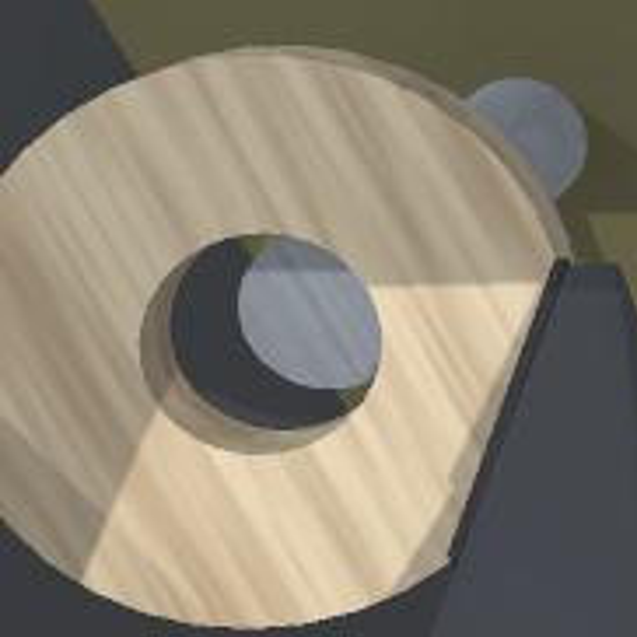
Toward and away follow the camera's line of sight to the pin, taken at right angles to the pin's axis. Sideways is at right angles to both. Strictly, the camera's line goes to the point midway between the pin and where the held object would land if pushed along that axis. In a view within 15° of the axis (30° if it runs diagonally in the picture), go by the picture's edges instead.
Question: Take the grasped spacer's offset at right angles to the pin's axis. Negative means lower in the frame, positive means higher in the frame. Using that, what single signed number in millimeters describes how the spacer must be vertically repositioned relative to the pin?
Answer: -1.0 mm

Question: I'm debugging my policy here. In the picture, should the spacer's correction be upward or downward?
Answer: Downward

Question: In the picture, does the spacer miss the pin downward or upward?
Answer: It misses upward in the picture.

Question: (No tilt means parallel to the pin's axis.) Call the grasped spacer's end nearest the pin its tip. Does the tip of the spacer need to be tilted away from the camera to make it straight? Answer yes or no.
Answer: no

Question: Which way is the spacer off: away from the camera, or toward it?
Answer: toward

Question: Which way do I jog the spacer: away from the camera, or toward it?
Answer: away
